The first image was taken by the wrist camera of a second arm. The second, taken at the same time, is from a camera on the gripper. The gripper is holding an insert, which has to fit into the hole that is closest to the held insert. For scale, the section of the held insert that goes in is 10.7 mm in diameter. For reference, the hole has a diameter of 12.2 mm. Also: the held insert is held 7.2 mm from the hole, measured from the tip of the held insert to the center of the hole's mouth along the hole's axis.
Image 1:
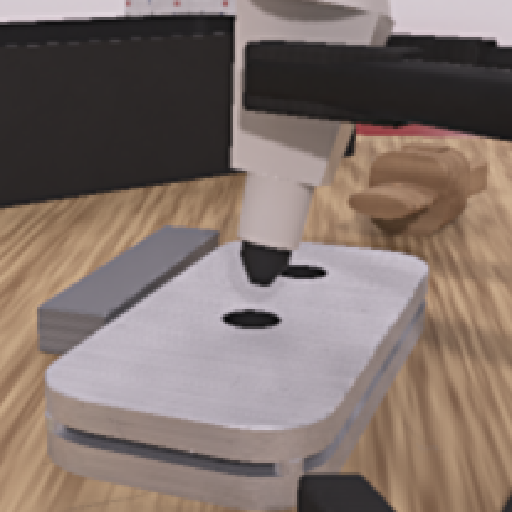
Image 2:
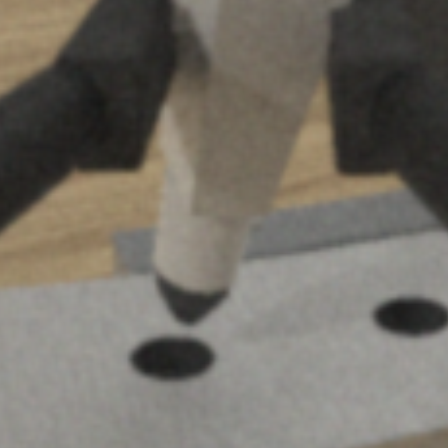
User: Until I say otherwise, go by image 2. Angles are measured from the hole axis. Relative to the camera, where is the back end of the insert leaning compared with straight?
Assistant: Toward the camera
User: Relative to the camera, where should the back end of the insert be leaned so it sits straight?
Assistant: Away from the camera
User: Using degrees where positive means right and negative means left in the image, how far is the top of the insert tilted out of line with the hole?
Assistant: 10.2°
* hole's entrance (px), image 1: (251, 319)
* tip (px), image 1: (259, 284)
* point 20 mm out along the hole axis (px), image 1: (254, 227)
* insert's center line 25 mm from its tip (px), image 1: (283, 166)
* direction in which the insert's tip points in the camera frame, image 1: [-0.17, 0.95, 0.27]
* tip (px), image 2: (186, 316)
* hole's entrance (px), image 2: (172, 357)
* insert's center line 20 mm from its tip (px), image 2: (208, 198)
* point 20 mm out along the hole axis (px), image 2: (166, 237)
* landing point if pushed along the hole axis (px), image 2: (188, 358)
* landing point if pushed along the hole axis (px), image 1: (258, 316)
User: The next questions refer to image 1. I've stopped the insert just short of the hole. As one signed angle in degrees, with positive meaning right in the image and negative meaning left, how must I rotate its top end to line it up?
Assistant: -9.5°
